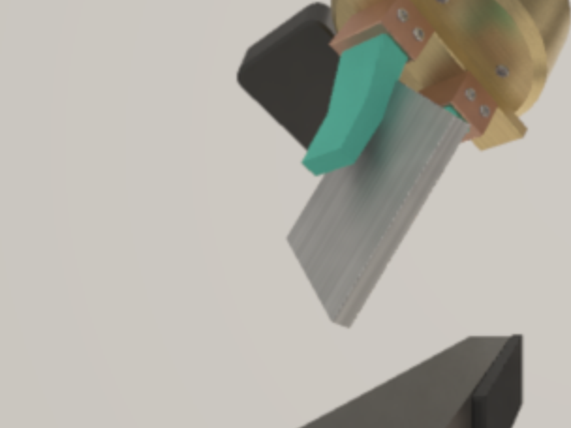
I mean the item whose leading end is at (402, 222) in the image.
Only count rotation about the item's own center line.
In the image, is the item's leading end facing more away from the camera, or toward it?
toward

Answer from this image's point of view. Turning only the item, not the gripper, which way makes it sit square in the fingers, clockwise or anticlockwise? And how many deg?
18° clockwise
